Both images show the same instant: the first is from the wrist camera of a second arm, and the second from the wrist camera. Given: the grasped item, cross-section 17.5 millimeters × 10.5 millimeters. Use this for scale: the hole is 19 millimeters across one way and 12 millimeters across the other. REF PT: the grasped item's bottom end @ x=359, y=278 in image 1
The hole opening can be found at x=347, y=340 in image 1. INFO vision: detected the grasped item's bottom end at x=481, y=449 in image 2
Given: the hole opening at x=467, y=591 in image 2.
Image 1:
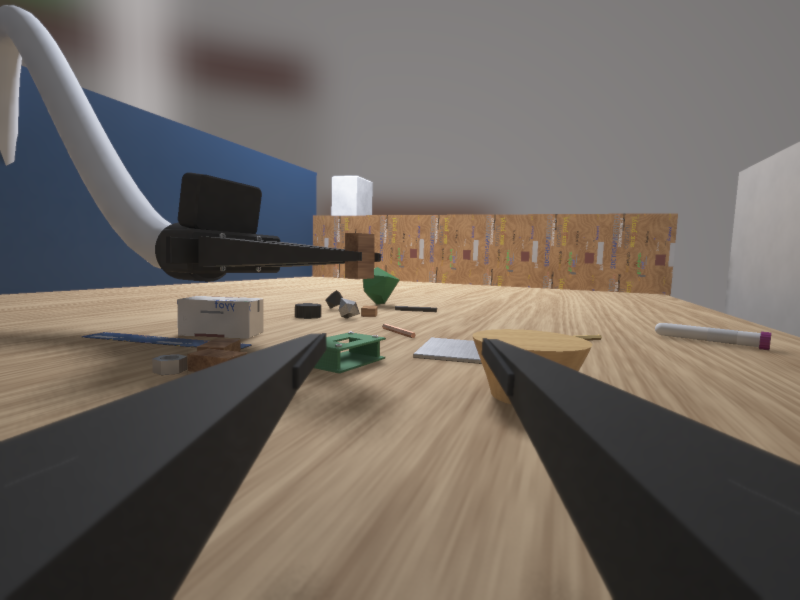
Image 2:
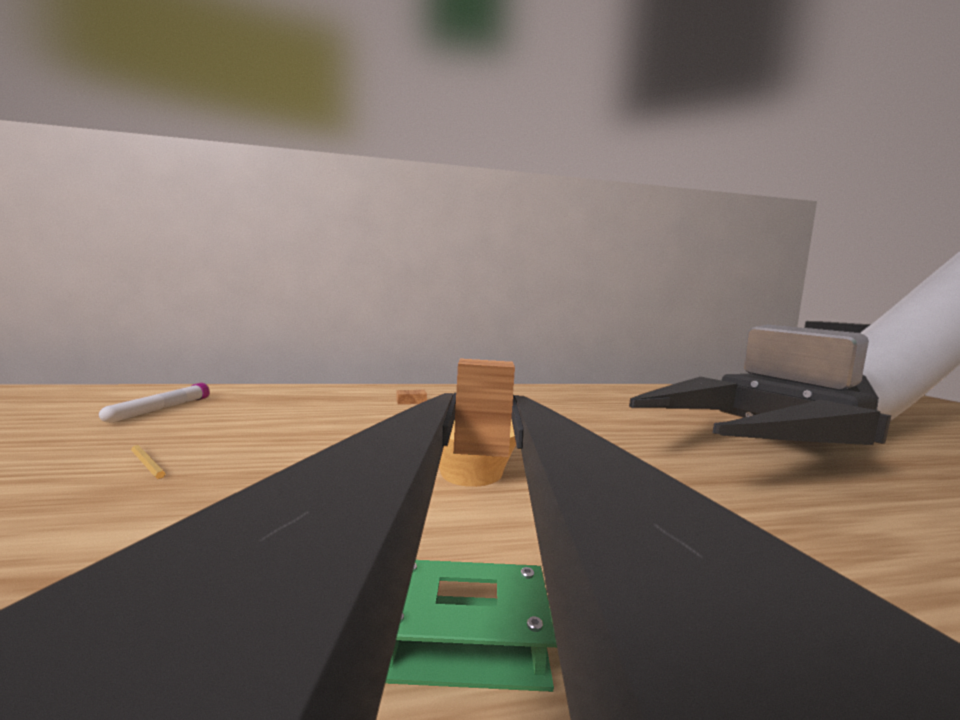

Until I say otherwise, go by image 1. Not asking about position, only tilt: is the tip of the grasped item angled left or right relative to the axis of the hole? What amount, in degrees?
right, 1 degree
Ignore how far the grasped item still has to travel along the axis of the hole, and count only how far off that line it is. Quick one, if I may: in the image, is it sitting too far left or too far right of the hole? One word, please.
right
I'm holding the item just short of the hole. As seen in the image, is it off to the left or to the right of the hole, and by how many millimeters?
To the right, 7 mm
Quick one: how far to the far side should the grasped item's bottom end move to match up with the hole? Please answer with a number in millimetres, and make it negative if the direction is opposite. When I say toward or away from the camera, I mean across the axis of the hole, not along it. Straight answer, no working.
9
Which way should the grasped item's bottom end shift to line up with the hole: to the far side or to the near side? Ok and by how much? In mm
far side, 9 mm
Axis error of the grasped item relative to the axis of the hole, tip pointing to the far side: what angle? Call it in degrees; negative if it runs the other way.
1
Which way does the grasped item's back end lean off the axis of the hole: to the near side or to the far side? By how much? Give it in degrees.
near side, 1 degree
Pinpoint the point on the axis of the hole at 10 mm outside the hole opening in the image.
x=347, y=325
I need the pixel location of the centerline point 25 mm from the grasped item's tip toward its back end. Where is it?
x=360, y=239
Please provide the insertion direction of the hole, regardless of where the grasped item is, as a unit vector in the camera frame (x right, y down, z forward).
[-0.03, 0.99, 0.10]
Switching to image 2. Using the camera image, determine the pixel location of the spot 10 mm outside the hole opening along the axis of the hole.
x=468, y=562
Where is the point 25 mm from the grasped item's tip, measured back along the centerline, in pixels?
x=485, y=374
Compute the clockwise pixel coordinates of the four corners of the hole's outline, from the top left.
x=439, y=576, x=497, y=579, x=497, y=606, x=435, y=603
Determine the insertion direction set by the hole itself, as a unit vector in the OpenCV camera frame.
[-0.04, 0.99, 0.15]
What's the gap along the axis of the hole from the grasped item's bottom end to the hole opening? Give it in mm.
43 mm
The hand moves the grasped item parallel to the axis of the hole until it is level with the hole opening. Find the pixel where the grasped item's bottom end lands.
x=476, y=567
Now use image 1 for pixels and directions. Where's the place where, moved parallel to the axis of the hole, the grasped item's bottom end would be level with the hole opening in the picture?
x=358, y=342
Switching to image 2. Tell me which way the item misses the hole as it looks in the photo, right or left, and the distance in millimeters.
Right, 3 millimeters
